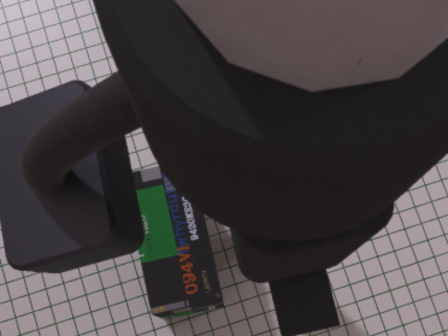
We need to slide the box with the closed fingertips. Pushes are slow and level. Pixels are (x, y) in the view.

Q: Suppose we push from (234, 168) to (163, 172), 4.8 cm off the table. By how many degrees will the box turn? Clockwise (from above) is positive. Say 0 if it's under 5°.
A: -25
